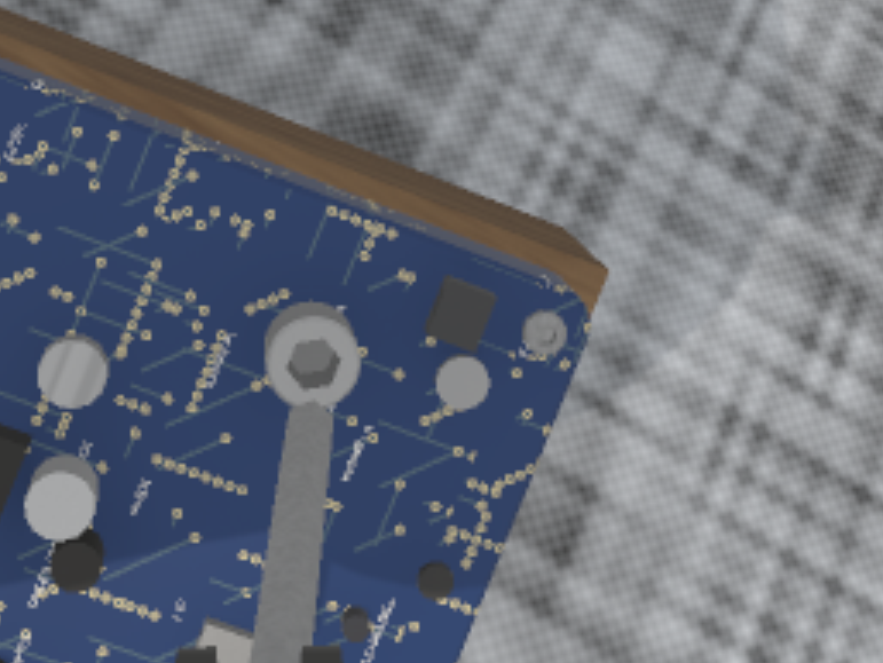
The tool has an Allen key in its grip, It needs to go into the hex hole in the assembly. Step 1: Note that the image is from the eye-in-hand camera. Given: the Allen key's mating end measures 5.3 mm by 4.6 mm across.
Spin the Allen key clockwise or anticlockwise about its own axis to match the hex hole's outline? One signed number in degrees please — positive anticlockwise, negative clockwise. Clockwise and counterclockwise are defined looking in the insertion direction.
-12
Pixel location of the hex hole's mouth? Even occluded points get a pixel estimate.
[313, 364]
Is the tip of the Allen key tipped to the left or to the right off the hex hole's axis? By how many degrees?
Right, 8°
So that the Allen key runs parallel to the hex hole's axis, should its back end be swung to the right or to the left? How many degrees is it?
Right, 8°
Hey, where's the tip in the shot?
[309, 422]
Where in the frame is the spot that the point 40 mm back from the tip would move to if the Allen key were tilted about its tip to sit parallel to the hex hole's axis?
[339, 574]
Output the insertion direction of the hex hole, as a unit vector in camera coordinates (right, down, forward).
[-0.10, -0.04, 0.99]
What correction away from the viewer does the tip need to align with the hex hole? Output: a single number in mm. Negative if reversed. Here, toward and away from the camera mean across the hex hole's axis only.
-3
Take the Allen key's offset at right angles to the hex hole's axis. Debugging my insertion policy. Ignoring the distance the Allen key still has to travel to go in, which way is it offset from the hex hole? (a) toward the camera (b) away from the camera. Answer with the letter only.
b
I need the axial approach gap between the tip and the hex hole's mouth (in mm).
10 mm
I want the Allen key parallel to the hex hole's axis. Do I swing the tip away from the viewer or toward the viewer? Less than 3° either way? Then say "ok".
Away
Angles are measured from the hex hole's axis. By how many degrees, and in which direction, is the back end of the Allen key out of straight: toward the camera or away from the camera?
6°, away from the camera
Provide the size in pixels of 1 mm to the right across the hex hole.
9.1
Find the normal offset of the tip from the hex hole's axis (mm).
4 mm
